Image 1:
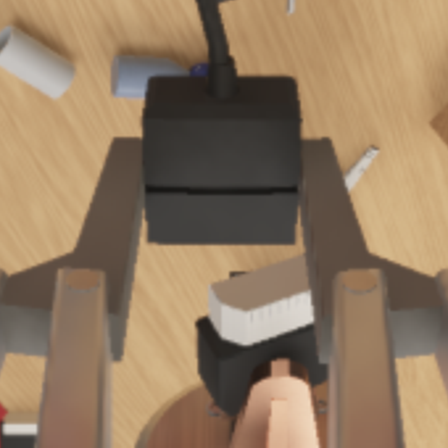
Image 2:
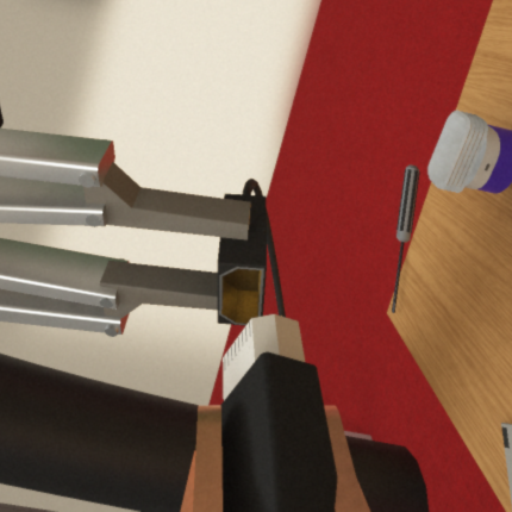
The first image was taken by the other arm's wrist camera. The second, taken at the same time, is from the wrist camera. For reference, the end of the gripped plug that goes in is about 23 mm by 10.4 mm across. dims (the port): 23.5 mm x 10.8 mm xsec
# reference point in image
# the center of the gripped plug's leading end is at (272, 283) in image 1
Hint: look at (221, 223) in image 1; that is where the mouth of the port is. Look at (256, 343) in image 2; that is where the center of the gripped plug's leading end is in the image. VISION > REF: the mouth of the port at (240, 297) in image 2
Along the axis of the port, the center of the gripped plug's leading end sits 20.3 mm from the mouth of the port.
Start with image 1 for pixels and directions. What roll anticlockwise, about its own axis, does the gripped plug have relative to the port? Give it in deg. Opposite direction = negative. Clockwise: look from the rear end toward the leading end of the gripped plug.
-24
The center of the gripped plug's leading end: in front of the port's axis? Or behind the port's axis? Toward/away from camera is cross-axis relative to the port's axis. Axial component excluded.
Behind
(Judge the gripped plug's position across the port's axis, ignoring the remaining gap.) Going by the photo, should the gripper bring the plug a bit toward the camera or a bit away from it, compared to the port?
A bit toward the camera, 4.7 mm.
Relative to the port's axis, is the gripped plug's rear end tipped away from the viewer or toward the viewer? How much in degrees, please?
Away, 5 degrees
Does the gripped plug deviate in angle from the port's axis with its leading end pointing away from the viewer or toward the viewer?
Toward
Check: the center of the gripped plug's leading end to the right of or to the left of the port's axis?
Right
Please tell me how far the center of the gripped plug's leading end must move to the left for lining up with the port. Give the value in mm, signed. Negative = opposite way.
9.9
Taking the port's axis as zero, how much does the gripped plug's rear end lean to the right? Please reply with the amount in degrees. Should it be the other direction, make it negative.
0
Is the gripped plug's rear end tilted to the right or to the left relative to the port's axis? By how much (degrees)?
0 degrees
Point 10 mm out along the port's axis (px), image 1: (221, 261)
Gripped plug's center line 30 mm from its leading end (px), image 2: (268, 495)
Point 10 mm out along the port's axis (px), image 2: (239, 328)
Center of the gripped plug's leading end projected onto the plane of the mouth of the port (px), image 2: (257, 274)
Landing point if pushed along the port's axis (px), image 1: (275, 209)
